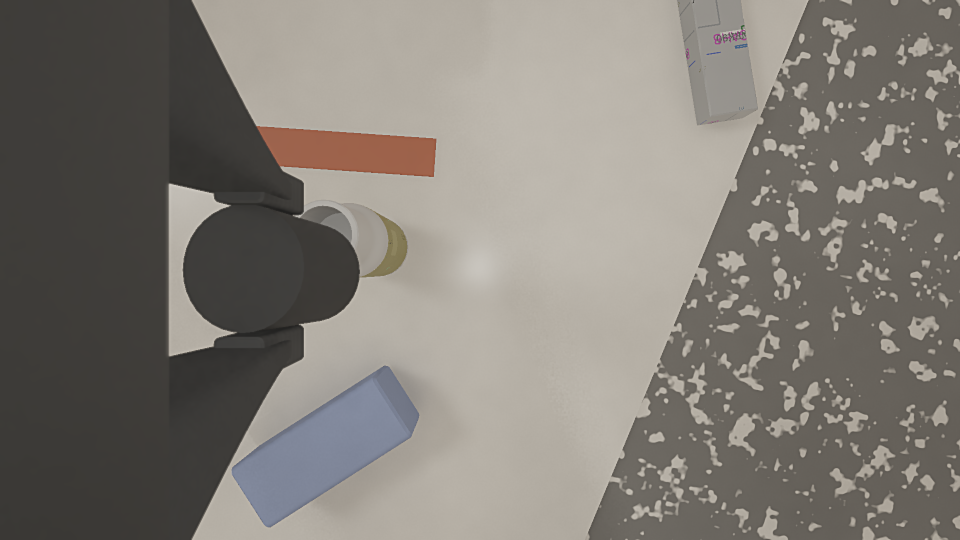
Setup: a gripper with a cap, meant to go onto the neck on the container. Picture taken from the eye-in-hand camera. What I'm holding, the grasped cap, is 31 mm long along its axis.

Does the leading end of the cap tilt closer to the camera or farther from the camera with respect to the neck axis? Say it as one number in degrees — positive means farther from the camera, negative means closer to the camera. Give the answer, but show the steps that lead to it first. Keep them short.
If it were straight, the cap would be seen about 19° from end-on
It's seen about 26° from end-on
Its tail end leans 26 - 19 = 7° farther from the camera, so its leading end points closer to the camera
Answer: -7
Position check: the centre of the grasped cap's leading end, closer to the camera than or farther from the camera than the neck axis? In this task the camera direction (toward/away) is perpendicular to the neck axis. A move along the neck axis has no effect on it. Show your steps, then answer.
Leading end at (313, 272), neck at (323, 234)
Gap along the axis ≈ 14.2 mm
Pushed straight on, it lands at (329, 272)
Its miss has a component of 10.5 px closer to the camera
Scale that way ≈ 3.34 px/mm
Offset = 10.5 / 3.34 = 3.1 mm
Answer: closer
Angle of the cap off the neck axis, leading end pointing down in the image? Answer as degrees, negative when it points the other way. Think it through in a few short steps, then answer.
Leading end at (313, 272)
30 mm back along its center line: (246, 268)
If it were straight, that would be at (262, 273)
The difference has a component of 3.5 px up in the image
At about 4.84 px/mm, that's 3.5 / 4.84 = 0.7 mm
Its tail end leans asin(0.7 / 30) = 1° that way, so its leading end points down in the image
Answer: 1
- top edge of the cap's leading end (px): (318, 224)
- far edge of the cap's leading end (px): (267, 267)
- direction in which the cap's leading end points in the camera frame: [0.11, 0.04, 0.99]
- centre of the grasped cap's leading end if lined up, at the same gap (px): (305, 230)
